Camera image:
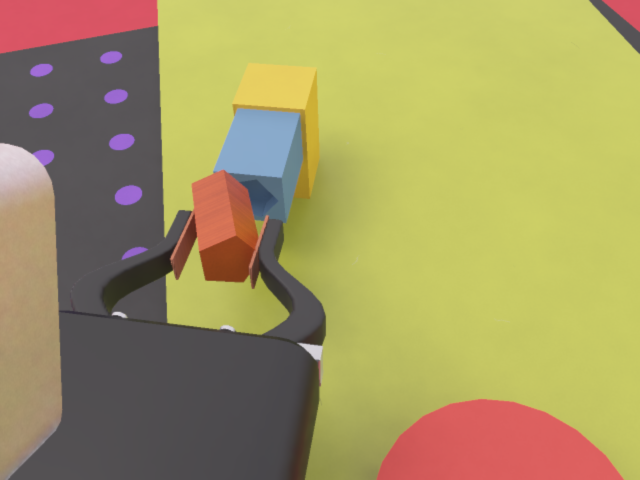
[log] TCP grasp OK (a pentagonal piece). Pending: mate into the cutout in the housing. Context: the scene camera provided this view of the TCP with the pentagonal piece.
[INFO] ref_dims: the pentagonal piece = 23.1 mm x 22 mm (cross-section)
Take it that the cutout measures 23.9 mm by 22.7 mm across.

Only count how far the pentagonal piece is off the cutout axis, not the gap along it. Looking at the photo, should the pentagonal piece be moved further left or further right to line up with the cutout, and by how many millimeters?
Further right, 13.6 mm
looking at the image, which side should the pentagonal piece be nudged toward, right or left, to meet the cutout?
right
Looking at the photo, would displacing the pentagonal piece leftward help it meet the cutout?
No
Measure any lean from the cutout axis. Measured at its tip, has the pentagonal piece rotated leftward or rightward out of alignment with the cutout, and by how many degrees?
Leftward, 17°
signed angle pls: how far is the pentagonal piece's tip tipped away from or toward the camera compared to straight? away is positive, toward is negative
+17°
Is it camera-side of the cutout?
Yes.
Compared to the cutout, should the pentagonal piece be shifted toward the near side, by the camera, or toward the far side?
Toward the far side, 11.0 mm.
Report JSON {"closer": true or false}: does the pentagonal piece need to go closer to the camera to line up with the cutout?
{"closer": false}
